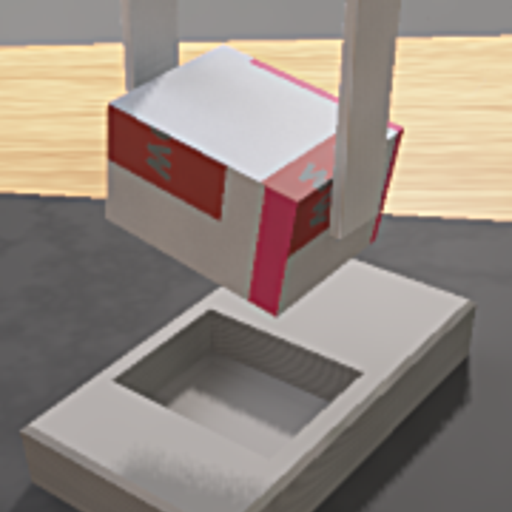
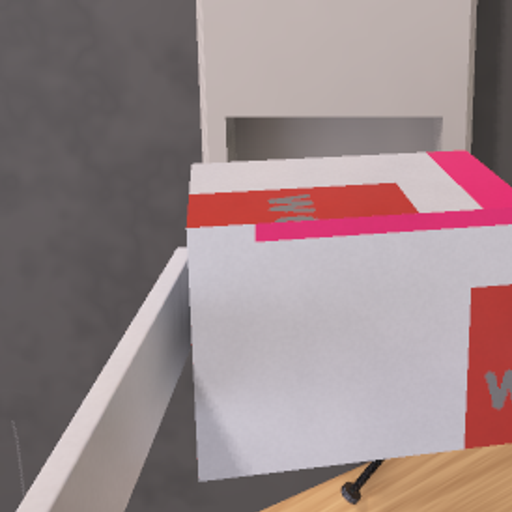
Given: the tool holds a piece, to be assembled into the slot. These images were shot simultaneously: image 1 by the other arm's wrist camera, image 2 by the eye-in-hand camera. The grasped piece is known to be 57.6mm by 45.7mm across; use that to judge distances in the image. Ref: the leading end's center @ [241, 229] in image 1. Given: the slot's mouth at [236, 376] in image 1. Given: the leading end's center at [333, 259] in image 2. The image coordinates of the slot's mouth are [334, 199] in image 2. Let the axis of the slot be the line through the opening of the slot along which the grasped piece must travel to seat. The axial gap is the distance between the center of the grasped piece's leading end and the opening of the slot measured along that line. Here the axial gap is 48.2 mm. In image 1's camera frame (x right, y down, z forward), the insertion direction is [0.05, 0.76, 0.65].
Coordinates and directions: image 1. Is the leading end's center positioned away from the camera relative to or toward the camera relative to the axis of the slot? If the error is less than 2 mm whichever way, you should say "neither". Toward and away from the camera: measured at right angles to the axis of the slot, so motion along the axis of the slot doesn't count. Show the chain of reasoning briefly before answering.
Image 1: leading end at [241, 229], slot at [236, 376]
Image 2: leading end at [333, 259], slot at [334, 199]
Let g be the gap along the axis, d the offset away from image 1's camera, and s the offset to the right in image 1
s ≈ 2.5 mm
In image 1 it looks 39.9 mm out along the axis: 0.79 g + 0.61 d = 39.9
In image 2 it looks 12.8 mm out along the axis: 0.34 g - 0.72 d - 0.6 s = 12.8
Solving: g = 48.2 mm, d = 2.9 mm
Answer: away
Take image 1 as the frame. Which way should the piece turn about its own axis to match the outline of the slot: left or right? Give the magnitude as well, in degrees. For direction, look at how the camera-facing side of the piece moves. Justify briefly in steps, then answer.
Across its leading end, its midline runs from [161, 185] to [328, 276]
Matched to the slot, that would run from [161, 185] to [328, 276]
So it's rolled about 0°
Answer: 0 deg
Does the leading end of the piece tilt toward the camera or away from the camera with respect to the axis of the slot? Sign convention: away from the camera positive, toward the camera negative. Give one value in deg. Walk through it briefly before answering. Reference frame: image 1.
If it were straight, the piece would be seen about 61° from end-on
It's seen about 55° from end-on
Its back end leans 61 - 55 = 6° toward the camera, so its leading end points away from the camera
Answer: +6
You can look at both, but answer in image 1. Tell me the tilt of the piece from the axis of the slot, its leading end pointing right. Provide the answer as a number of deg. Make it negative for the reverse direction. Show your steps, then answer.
Leading end at [241, 229]
30 mm back along its center line: [255, 129]
If it were straight, that would be at [238, 123]
The difference has a component of 15.9 px right
At about 4.0 px/mm, that's 15.9 / 4.0 = 4.0 mm
Its back end leans asin(4.0 / 30) = 8° that way, so its leading end points left
Answer: -8
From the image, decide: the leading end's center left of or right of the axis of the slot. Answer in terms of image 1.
right
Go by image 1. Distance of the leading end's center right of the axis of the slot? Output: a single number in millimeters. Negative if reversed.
+2.5
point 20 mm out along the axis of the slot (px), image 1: [235, 321]
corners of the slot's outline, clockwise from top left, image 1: [110, 380], [209, 308], [364, 372], [269, 459]
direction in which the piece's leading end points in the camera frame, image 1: [-0.08, 0.68, 0.73]
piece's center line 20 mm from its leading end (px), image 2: [350, 304]
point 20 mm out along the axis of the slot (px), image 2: [333, 226]
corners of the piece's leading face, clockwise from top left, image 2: [191, 164], [465, 150], [458, 343], [201, 368]
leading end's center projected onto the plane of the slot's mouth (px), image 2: [334, 186]
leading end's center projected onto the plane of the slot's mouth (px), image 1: [245, 370]
